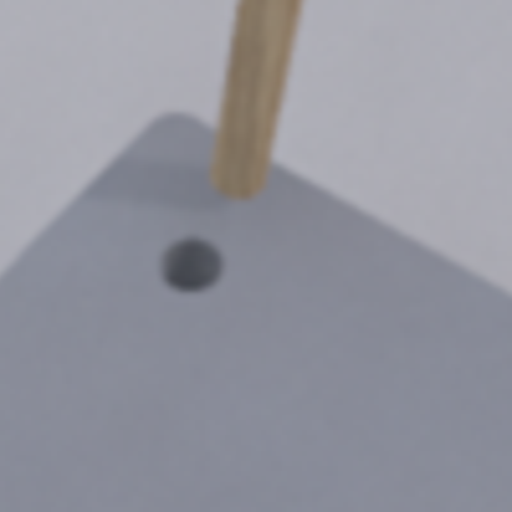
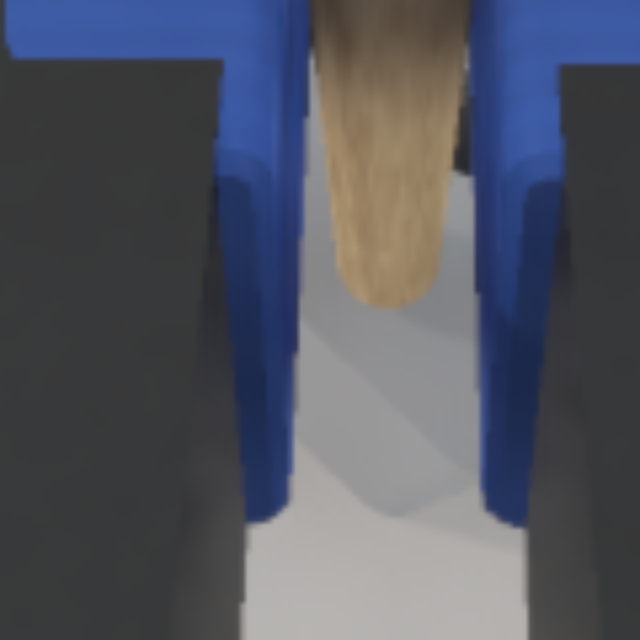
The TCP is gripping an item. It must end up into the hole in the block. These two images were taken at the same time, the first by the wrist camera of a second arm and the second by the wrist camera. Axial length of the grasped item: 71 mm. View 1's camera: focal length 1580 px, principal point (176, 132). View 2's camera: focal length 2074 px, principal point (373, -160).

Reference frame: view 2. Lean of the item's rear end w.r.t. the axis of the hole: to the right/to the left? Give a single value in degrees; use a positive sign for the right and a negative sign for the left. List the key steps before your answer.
Leading end at (388, 257)
50 mm back along its center line: (390, 7)
If it were straight, that would be at (563, 23)
The difference has a component of 170.5 px to the left
At about 25.86 px/mm, that's 170.5 / 25.86 = 6.6 mm
Its rear end leans asin(6.6 / 50) = 8° that way, so its leading end points to the right
=> -8

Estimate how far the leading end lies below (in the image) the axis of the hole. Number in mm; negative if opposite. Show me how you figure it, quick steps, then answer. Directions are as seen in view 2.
Leading end at (388, 257), hole at (475, 123)
Gap along the axis ≈ 2.8 mm
Pushed straight in, it lands at (382, 265)
Its miss has a component of 144.6 px toward the bottom of the picture
Scale that way ≈ 15.84 px/mm
Offset = 144.6 / 15.84 = 9.1 mm
=> 9.1
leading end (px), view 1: (238, 176)
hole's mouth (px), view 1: (191, 265)
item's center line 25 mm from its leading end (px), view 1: (267, 18)
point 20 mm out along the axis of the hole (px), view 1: (182, 147)
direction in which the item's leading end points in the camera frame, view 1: [-0.08, 0.63, 0.77]
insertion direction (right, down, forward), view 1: [0.05, 0.64, 0.77]
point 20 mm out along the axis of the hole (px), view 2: (538, 35)
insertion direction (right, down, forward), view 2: [-0.13, 0.36, 0.92]
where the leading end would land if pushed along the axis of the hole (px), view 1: (238, 192)

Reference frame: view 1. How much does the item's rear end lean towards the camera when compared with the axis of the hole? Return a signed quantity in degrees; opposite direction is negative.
0
